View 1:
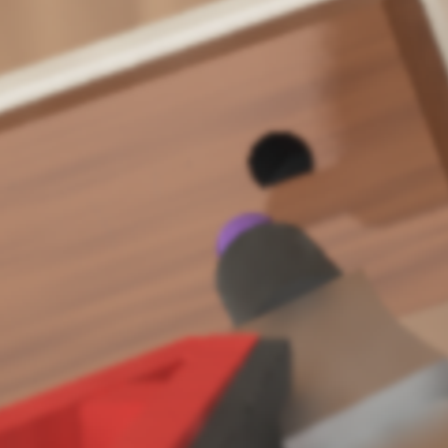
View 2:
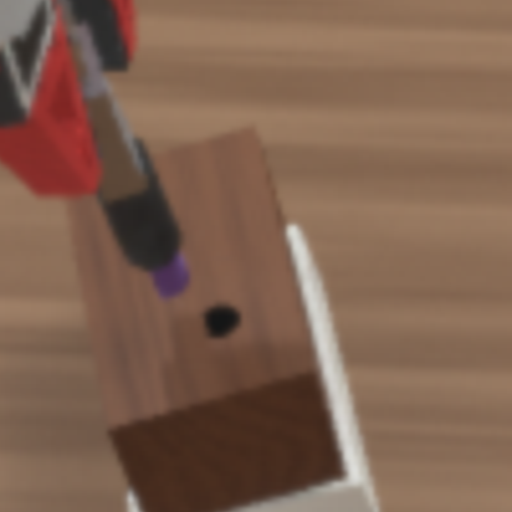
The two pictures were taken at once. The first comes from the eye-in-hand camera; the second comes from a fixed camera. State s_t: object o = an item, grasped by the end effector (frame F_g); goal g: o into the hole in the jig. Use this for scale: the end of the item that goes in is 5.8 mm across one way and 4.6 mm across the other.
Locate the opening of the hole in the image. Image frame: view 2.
(218,321)
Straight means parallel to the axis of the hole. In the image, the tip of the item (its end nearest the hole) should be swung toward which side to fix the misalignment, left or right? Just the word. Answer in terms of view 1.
right
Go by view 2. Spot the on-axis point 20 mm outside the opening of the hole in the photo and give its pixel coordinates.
(181,213)
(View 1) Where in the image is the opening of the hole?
(280,162)
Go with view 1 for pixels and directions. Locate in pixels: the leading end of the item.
(250,245)
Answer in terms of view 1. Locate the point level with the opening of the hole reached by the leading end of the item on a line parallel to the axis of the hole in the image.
(268,221)
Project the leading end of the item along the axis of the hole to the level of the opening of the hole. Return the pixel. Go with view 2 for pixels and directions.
(180,315)
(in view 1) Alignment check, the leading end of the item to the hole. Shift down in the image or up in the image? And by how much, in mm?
Up, 5.5 mm
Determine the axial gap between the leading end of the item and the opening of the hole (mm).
7.0 mm
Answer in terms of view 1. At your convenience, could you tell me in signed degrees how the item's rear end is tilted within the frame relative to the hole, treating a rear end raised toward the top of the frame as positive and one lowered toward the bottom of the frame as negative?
+7°
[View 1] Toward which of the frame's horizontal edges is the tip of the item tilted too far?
Toward the bottom edge
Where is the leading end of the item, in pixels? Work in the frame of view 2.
(167,279)
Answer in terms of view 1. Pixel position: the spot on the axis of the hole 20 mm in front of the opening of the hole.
(227,229)
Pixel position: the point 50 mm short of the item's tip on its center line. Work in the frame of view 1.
(356,399)
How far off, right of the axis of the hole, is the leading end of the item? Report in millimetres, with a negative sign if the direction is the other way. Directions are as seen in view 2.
-4.5
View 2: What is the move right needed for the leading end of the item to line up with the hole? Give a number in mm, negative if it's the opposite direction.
4.5
